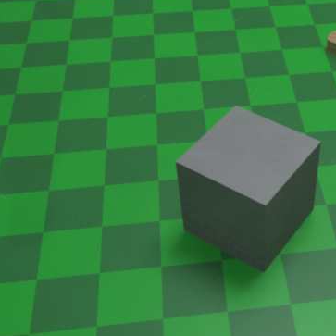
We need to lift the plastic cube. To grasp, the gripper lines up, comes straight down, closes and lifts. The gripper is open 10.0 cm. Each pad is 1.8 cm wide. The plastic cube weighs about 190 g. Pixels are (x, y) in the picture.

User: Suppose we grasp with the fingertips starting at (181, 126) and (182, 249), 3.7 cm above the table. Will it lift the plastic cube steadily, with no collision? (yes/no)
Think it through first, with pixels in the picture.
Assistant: Way in: clear.
The fingers overlap it by 2.2 cm from their tips.
They meet a corner or a slope.
That's too steep for friction to hold.
Answer: no
